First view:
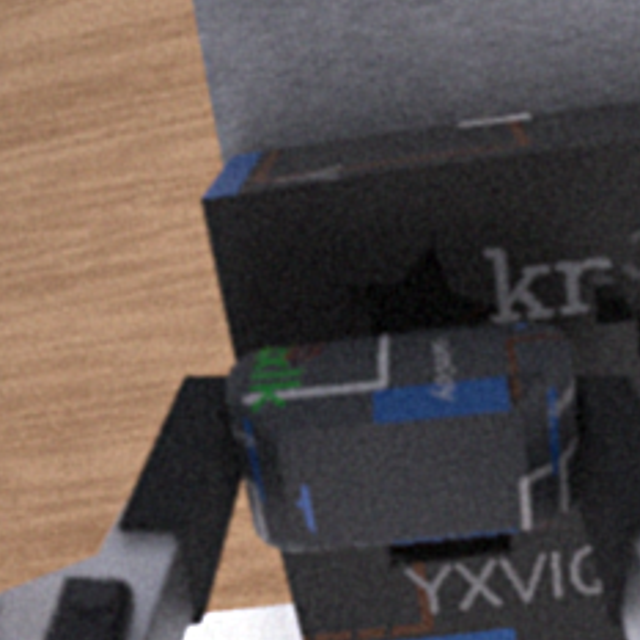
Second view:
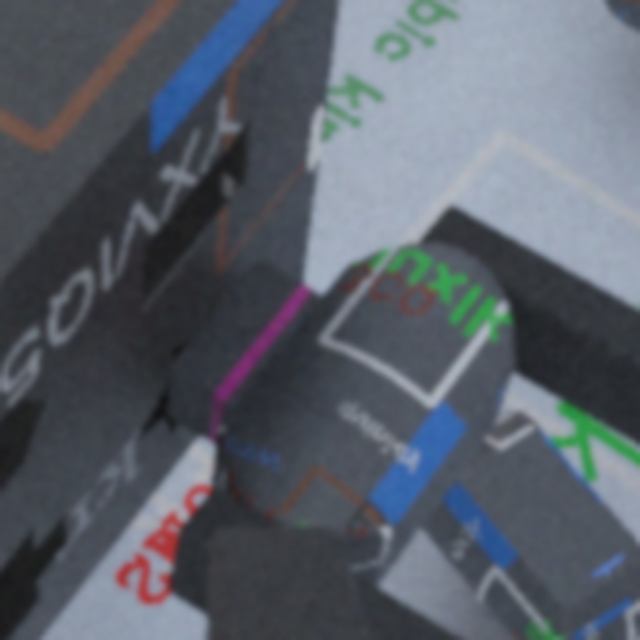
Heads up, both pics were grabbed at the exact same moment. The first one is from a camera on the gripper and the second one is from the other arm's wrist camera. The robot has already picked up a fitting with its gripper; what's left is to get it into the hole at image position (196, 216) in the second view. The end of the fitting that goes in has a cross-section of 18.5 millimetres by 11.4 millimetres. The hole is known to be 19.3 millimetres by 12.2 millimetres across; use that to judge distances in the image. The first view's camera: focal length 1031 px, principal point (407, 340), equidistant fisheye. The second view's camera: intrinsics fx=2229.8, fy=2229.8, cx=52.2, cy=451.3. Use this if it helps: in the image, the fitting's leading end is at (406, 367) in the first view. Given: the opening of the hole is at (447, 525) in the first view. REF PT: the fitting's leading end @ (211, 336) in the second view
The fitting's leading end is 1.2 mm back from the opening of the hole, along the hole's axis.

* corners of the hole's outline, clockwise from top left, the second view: (249, 122), (244, 186), (144, 309), (145, 249)
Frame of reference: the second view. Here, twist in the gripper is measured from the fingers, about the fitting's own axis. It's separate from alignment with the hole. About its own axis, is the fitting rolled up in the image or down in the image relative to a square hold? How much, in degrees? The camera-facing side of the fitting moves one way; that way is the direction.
down, 6.4 degrees
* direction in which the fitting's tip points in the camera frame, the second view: [-0.81, -0.51, 0.29]
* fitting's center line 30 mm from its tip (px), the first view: (405, 472)
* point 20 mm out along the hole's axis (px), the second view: (354, 308)
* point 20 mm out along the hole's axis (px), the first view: (452, 603)
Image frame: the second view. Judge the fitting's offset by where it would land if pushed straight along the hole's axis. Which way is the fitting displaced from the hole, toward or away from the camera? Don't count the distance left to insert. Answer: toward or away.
away
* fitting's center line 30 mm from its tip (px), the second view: (427, 466)
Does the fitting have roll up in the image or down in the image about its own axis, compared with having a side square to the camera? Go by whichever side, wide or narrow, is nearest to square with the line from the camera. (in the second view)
up
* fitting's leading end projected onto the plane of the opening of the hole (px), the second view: (202, 331)
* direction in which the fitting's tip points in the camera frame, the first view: [0.00, -0.39, 0.92]
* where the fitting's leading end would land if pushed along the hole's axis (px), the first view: (406, 363)
